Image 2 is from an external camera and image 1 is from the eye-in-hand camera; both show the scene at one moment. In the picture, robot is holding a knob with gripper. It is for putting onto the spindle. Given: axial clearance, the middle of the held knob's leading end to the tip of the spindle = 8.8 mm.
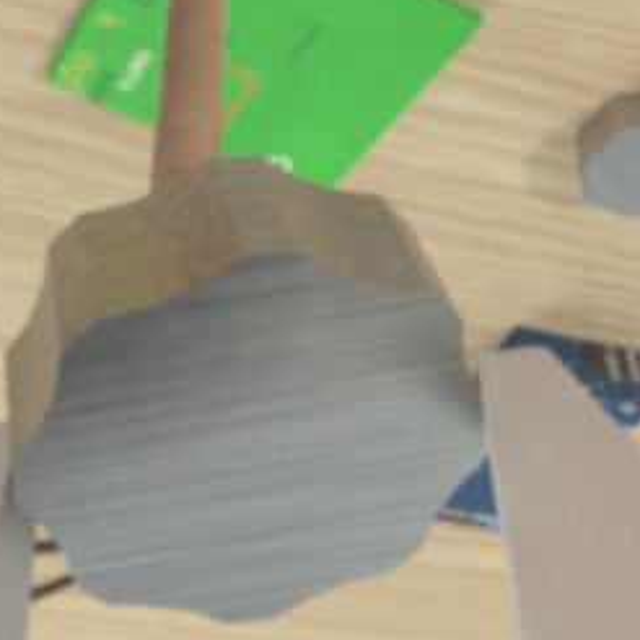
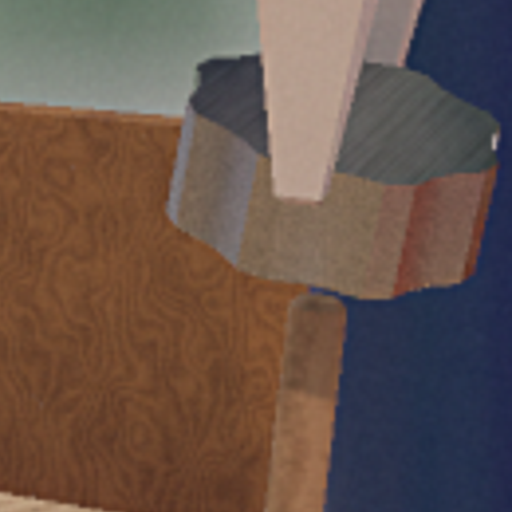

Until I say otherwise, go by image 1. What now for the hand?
Tilt the knob's back end 11° left and 10° to the far side, pivoting on its leading end. Shift the knob 4.2 mm left and 1.2 mm to the far side. Then guide it straight on.
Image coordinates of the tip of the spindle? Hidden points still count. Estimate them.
[178, 283]
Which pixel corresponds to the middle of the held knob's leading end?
[226, 350]
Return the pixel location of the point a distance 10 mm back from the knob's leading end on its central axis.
[251, 432]
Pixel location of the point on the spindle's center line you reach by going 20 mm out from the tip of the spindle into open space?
[165, 469]
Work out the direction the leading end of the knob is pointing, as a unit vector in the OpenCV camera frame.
[-0.18, -0.62, 0.76]
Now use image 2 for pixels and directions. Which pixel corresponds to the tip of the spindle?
[319, 298]
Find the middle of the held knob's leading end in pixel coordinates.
[322, 225]
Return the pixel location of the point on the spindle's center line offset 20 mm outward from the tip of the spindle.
[340, 116]
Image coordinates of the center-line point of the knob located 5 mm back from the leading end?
[331, 183]
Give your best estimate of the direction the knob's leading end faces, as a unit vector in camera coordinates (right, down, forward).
[-0.18, 0.89, 0.41]
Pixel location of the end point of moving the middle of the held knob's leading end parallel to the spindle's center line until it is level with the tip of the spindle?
[313, 305]
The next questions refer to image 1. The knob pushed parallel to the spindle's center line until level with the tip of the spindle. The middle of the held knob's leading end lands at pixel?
[229, 275]
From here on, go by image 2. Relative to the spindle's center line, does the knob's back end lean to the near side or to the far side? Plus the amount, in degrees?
14° to the near side
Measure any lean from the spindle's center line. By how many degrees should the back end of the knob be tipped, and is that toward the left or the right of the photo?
5°, toward the left.
